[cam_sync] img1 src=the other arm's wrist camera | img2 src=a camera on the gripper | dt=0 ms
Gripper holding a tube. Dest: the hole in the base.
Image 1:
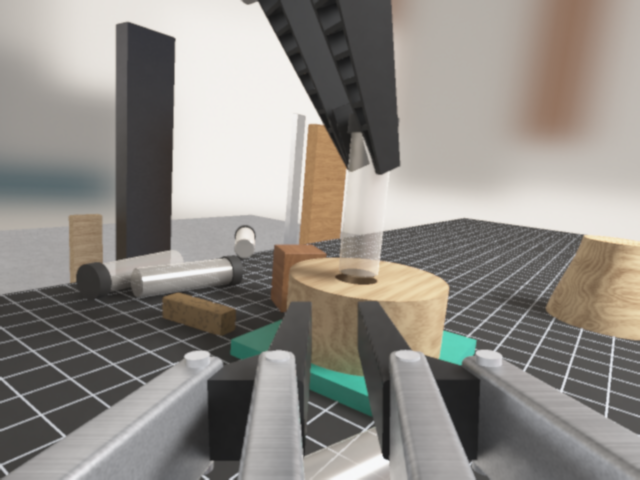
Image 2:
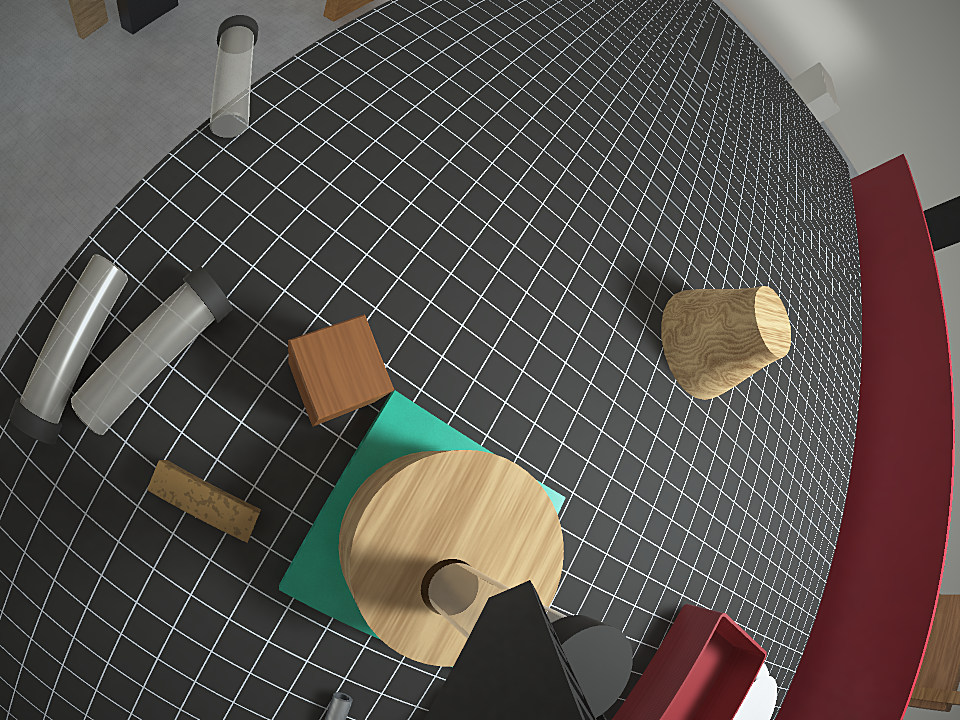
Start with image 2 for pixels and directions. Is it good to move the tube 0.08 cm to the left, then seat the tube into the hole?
Yes. It's already straight, so go ahead.
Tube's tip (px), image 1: [358, 273]
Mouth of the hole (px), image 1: [356, 278]
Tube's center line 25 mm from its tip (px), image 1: [362, 231]
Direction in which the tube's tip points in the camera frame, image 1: [-0.08, 0.98, 0.17]
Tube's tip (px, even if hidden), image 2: [455, 589]
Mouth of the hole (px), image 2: [450, 587]
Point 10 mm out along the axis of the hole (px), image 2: [458, 594]
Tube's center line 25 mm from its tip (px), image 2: [479, 607]
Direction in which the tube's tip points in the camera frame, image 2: [-0.41, 0.19, 0.89]
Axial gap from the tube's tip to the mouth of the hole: 0.36 cm
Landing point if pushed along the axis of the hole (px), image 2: [452, 587]
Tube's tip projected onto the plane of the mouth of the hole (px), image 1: [357, 278]

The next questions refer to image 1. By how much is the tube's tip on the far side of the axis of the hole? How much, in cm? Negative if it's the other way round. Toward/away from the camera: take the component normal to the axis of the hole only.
0.01

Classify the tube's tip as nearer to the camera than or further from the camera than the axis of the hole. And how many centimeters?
0.01 cm further
